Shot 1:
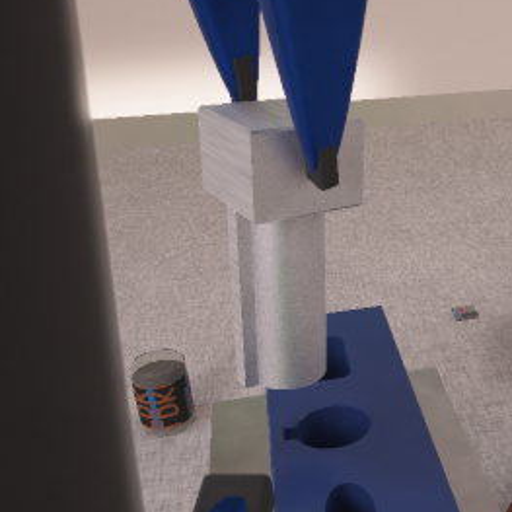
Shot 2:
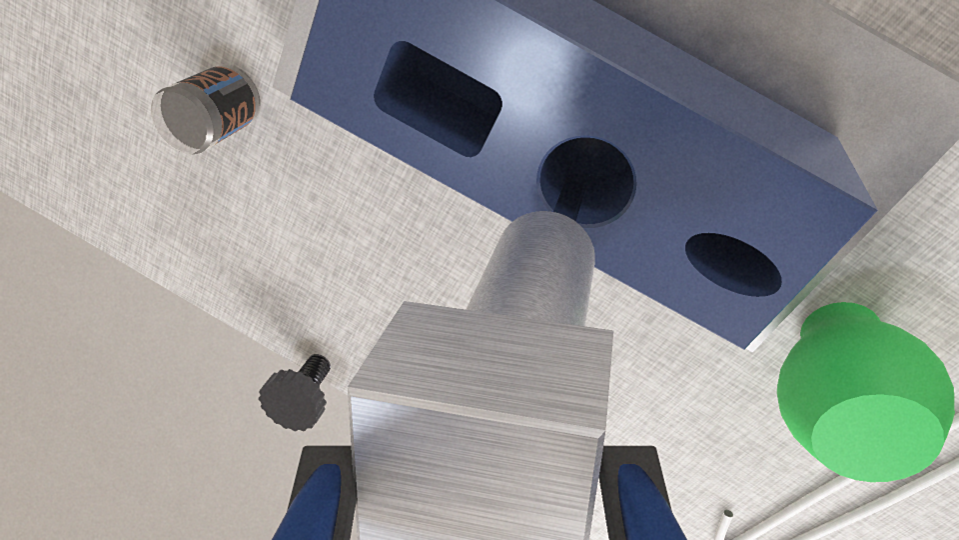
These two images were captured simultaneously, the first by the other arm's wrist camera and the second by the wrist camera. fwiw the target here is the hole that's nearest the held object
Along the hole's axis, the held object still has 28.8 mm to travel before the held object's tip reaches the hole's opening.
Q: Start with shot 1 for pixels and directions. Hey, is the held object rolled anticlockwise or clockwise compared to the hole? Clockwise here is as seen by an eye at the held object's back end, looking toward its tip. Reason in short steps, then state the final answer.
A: Across its tip, its midline runs from (247, 382) to (326, 357)
Matched to the hole, that would run from (243, 373) to (332, 366)
So it's rolled about 24° anticlockwise
Answer: anticlockwise
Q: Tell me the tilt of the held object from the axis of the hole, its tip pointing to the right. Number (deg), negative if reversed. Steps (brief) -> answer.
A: Tip at (288, 369)
50 mm back along its center line: (284, 254)
If it were straight, that would be at (272, 255)
The difference has a component of 12.0 px to the right
At about 2.73 px/mm, that's 12.0 / 2.73 = 4.4 mm
Its back end leans asin(4.4 / 50) = 5° that way, so its tip points to the left
Answer: -5
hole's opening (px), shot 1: (333, 424)
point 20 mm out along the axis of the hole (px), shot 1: (328, 384)
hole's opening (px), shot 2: (585, 183)
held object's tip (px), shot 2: (545, 257)
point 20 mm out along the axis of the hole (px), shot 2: (577, 209)
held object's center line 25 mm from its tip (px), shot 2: (533, 295)
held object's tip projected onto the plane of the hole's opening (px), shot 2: (560, 216)
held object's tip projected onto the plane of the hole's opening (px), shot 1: (296, 429)
